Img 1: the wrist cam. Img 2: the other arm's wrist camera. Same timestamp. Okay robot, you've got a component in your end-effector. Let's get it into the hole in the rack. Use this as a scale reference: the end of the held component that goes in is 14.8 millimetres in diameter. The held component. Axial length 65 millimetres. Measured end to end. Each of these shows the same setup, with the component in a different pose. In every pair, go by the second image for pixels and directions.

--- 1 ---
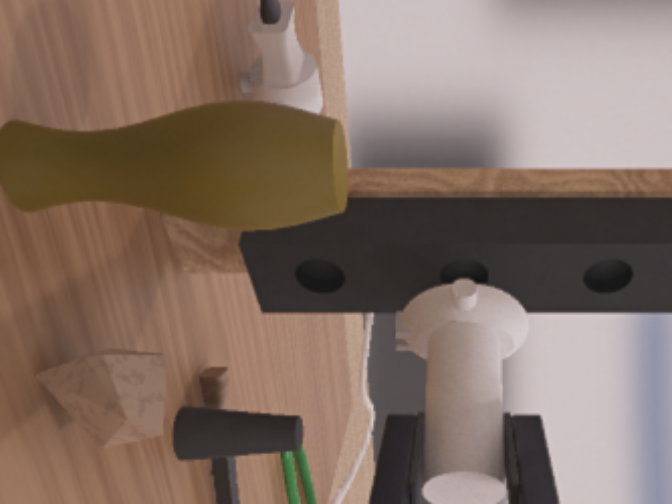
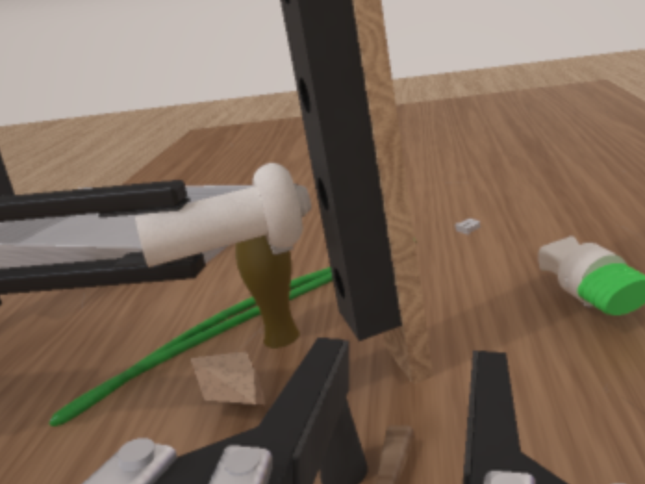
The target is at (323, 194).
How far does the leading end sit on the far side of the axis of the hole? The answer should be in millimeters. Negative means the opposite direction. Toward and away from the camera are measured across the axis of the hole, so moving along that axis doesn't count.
0.0
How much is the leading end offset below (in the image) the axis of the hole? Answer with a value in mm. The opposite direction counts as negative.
0.0
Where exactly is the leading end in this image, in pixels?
(307, 198)
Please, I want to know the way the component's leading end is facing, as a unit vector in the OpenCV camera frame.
[0.89, -0.23, 0.40]

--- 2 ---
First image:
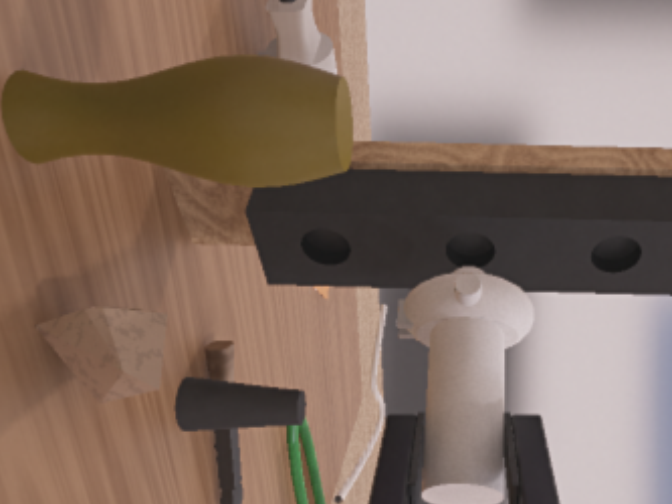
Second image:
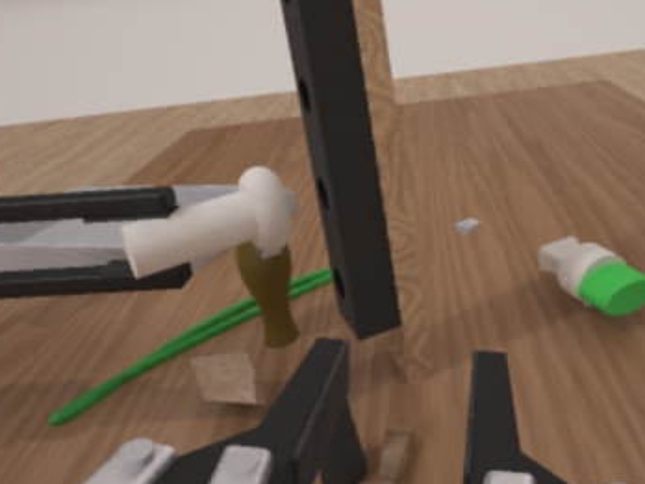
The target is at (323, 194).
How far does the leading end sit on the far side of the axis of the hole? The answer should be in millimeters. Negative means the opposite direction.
1.5
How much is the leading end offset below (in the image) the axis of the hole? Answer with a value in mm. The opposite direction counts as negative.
-0.6
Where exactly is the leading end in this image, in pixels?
(293, 200)
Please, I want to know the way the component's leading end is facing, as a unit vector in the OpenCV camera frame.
[0.80, -0.26, 0.54]

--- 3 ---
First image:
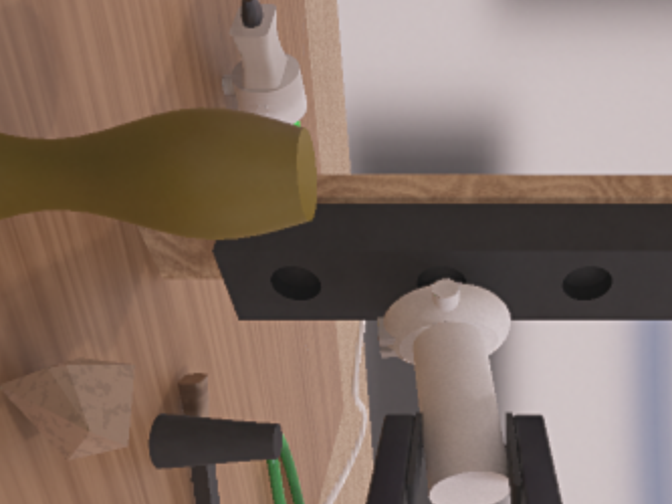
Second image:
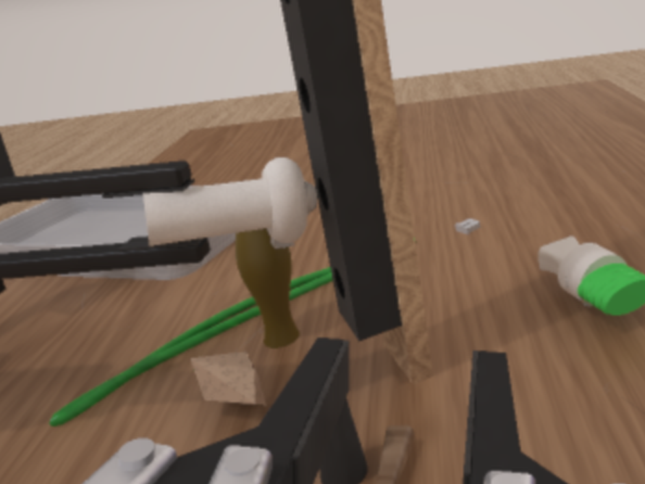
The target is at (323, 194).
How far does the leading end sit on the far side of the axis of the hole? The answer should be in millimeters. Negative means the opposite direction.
0.0
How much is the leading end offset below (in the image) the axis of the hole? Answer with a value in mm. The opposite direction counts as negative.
0.0
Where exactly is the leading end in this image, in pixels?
(314, 196)
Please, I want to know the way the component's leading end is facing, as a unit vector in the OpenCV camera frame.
[0.89, -0.11, 0.44]

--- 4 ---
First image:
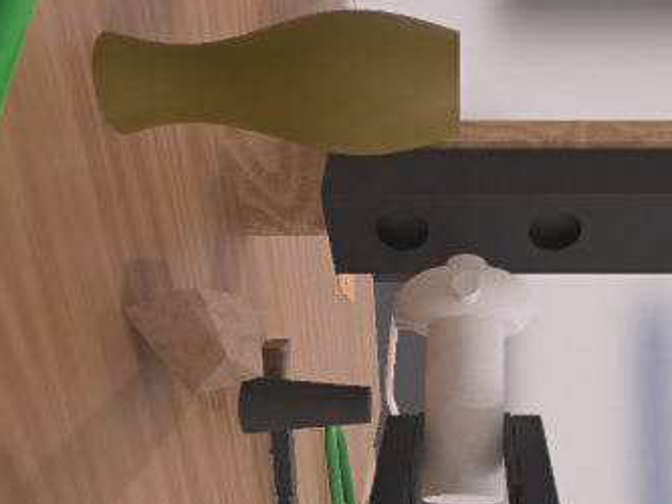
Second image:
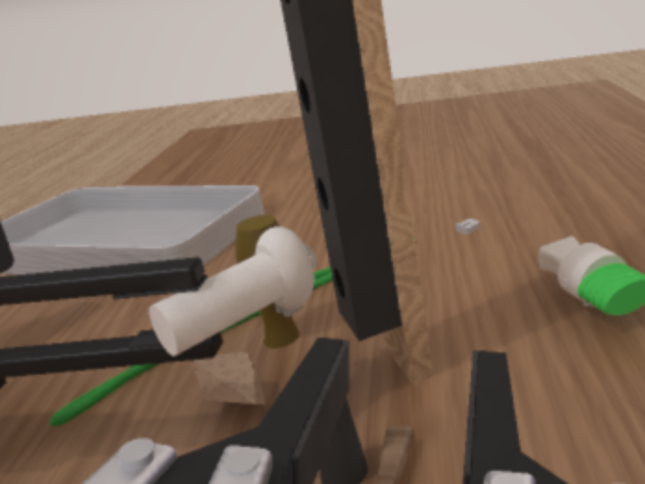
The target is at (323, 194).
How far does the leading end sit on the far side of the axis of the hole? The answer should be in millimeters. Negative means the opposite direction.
8.2
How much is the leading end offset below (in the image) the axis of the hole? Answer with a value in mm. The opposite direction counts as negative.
24.3
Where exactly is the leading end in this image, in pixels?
(309, 255)
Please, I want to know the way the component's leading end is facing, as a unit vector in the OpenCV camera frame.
[0.66, -0.31, 0.68]

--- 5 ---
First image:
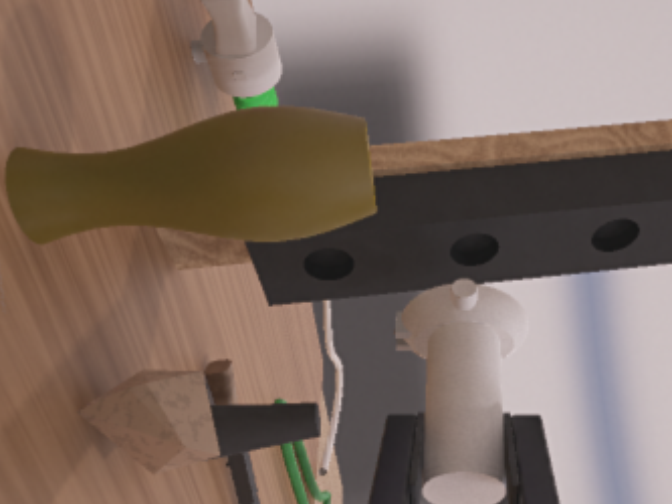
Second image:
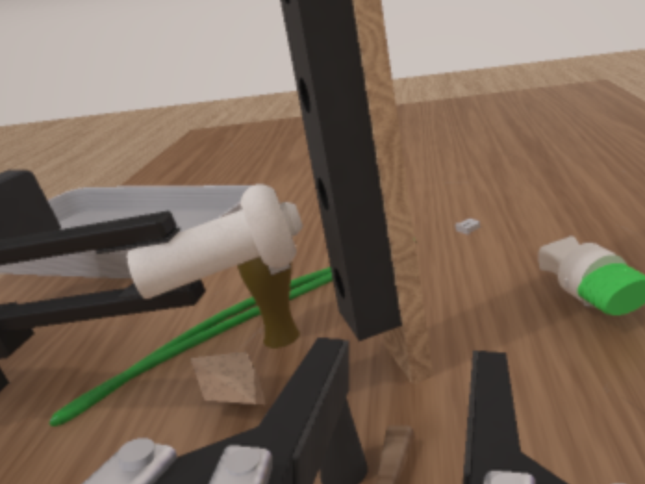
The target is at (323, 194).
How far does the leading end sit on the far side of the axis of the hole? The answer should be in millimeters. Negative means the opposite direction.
-2.3
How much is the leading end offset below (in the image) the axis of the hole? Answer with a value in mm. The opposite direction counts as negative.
6.1
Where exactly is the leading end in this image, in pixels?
(298, 215)
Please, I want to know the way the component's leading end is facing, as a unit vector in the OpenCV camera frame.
[0.90, -0.34, 0.27]

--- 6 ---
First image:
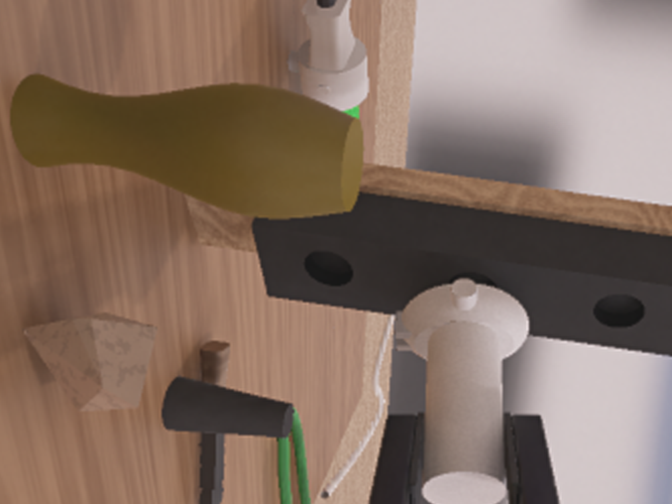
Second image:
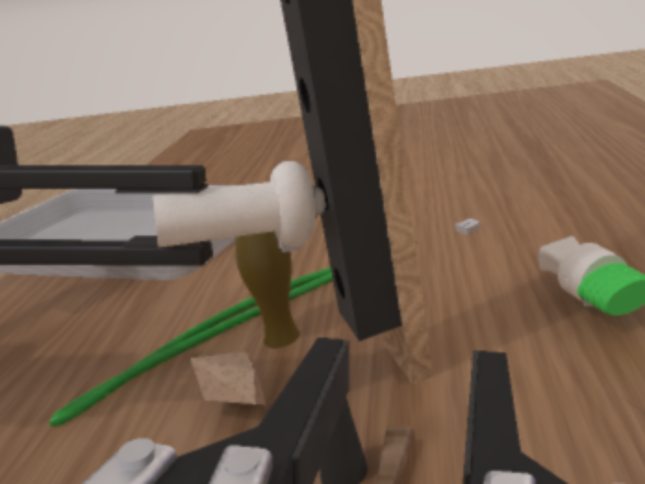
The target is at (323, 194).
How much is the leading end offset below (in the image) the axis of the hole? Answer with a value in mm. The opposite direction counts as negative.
2.5
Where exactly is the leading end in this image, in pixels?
(321, 200)
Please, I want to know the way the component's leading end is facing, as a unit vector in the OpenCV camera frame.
[0.90, -0.10, 0.43]
